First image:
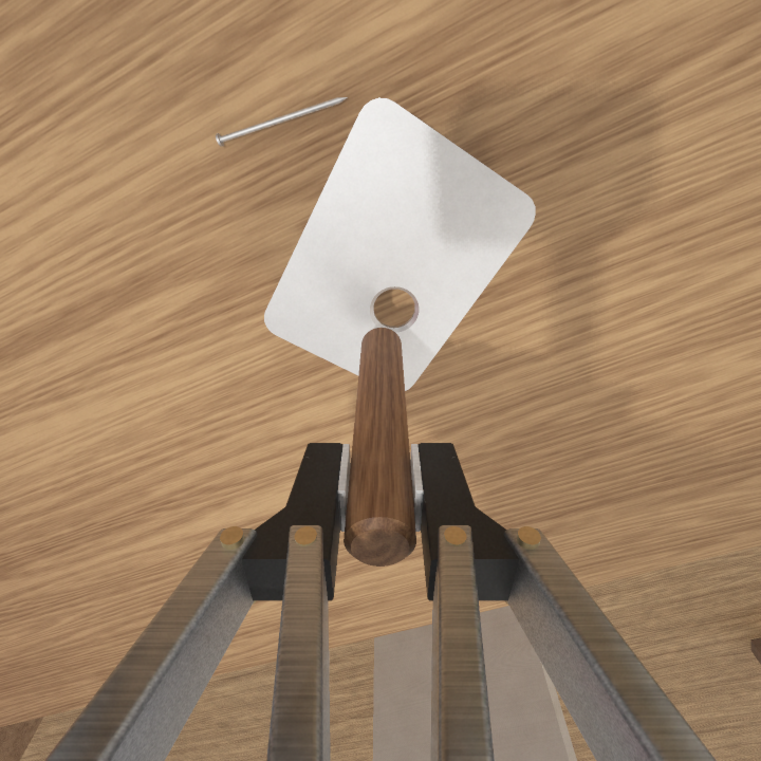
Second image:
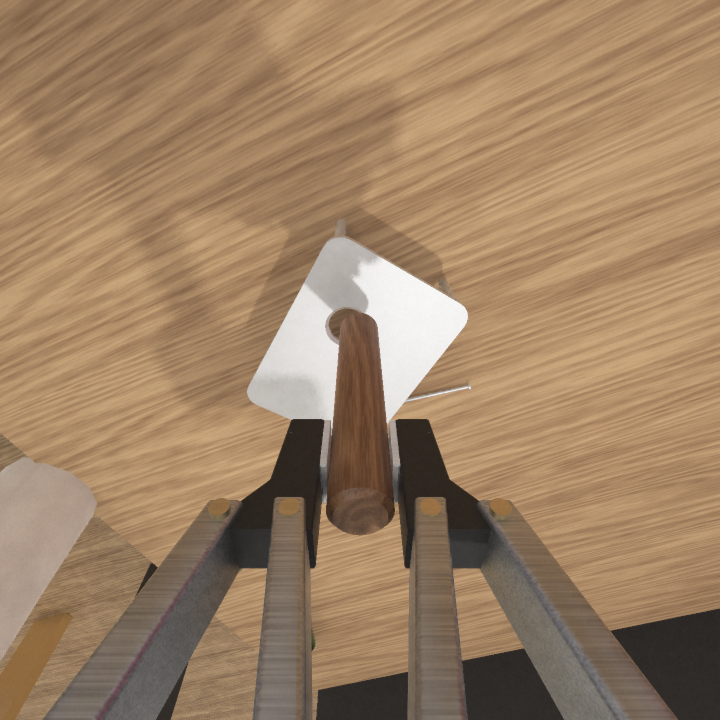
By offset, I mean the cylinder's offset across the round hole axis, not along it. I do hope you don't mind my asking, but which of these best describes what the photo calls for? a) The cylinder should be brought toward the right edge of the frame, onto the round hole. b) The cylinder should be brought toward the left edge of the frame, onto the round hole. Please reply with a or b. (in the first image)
a
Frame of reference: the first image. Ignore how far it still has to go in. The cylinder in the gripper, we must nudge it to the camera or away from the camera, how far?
To the camera, 8 mm.
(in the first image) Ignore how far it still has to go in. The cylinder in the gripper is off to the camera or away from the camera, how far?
Away from the camera, 8 mm.
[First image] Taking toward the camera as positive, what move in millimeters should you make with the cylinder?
8 mm
